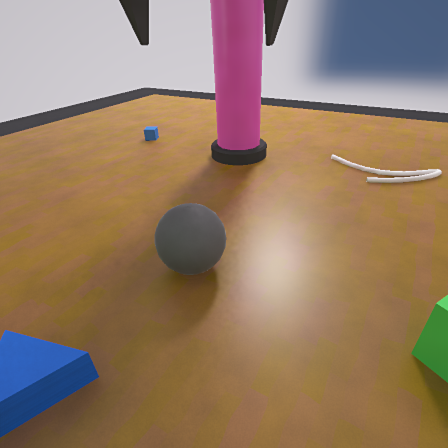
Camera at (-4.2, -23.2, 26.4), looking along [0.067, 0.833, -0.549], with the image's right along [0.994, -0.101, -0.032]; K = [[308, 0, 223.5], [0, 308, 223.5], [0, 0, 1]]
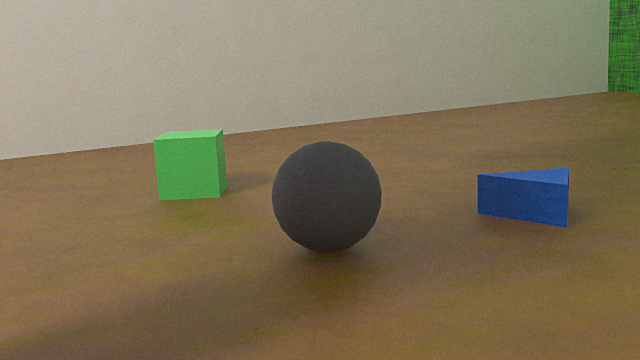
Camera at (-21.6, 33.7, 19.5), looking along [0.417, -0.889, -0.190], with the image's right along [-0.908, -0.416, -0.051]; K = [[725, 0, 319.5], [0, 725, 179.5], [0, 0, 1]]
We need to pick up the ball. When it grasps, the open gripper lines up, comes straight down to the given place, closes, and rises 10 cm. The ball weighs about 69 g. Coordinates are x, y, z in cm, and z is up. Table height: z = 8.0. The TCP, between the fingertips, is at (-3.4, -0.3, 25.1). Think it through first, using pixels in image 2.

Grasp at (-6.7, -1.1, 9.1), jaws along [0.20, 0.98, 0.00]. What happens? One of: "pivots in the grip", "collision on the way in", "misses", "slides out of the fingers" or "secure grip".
Open fingertips: (293, 256) and (391, 214)
Their height above the table: 1.1 cm
Way in: clear.
The fingers overlap it by 4.6 cm from their tips.
Width at the pads: 5.8 cm
Once gripped, the pads press on it about 10° from head-on.
Weight: about 69 g
Center of mass: (326, 196), 1.5 cm horizontally from the middle of where it's gripped
The pads can hold that.
Answer: secure grip
